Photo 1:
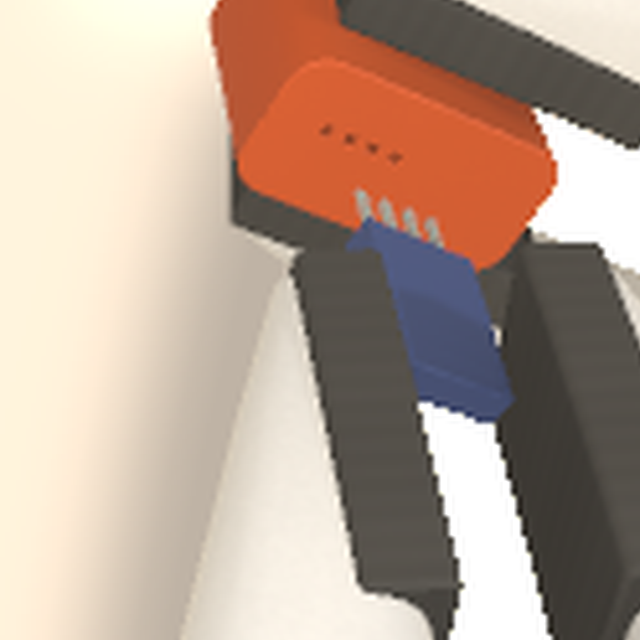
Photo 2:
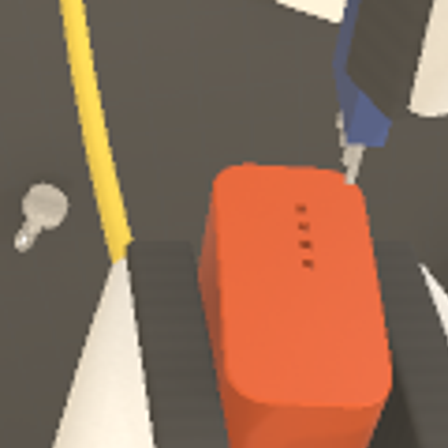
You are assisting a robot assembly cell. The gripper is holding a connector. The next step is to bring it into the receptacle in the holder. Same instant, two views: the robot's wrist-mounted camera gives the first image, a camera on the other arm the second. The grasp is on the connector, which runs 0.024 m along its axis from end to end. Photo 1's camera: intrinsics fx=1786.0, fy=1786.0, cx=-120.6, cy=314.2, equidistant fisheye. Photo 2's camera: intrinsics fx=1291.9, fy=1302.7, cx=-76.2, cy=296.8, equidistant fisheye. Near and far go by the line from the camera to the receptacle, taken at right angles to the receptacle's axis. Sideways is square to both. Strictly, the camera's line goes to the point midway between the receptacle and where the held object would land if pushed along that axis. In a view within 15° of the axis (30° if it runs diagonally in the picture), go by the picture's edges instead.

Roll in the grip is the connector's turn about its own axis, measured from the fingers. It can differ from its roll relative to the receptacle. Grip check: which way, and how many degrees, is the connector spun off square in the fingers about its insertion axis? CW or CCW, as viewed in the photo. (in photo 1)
CW 28°
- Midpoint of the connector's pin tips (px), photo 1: (395, 207)
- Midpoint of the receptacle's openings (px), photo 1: (361, 145)
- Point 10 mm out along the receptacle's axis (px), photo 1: (380, 211)
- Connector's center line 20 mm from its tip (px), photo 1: (440, 362)
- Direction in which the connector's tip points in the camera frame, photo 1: [0.03, -0.67, 0.75]
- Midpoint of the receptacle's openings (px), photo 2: (304, 234)
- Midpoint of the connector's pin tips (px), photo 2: (344, 153)
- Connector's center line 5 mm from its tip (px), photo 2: (354, 114)
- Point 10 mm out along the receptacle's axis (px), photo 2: (322, 164)
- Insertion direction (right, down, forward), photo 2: [0.04, 0.64, 0.76]
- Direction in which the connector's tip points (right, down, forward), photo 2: [0.04, 0.64, 0.77]
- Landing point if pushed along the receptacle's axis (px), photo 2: (322, 236)
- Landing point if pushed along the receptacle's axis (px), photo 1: (372, 130)
